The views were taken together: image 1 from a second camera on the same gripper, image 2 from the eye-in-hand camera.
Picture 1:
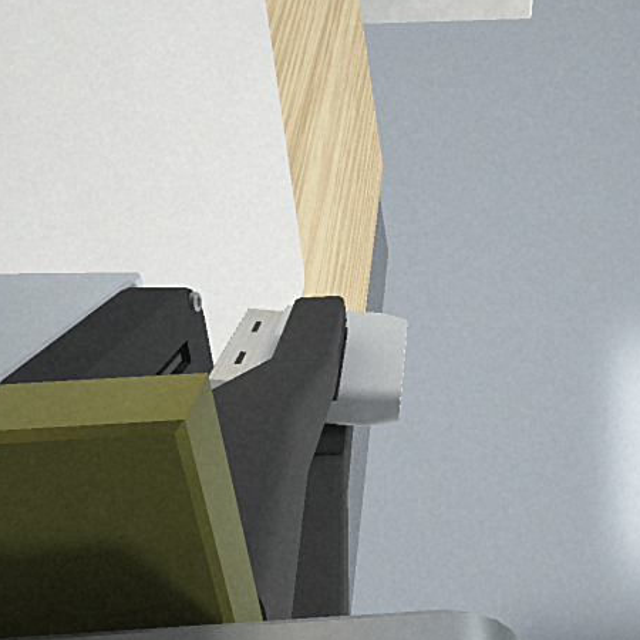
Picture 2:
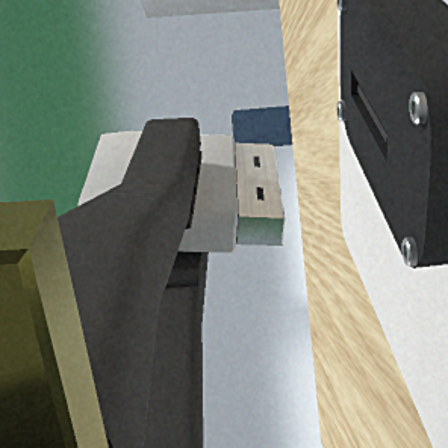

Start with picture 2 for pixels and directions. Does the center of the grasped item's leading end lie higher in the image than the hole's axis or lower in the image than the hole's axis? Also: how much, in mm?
lower, 14.3 mm

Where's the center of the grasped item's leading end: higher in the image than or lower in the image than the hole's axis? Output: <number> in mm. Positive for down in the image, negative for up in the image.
14.3

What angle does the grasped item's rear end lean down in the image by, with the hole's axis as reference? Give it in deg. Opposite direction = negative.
-8

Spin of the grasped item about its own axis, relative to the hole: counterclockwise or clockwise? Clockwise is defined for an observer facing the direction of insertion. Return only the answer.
counterclockwise

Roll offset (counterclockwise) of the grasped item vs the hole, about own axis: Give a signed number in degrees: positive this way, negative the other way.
2

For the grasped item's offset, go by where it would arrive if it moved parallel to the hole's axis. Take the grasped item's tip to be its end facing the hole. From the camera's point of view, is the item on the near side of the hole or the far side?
The near side.

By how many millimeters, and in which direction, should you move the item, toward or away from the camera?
2.8 mm away from the camera
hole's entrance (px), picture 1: x=162, y=381
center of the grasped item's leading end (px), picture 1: x=229, y=352
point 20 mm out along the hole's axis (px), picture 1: x=248, y=381
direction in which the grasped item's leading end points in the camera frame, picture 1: [-1.00, -0.08, -0.05]
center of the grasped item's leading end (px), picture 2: x=277, y=191
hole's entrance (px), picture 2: x=367, y=112
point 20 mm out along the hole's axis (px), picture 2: x=271, y=120
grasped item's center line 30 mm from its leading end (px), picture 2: x=125, y=184
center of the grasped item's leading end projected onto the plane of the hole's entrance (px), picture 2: x=376, y=181
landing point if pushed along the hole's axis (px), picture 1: x=134, y=352
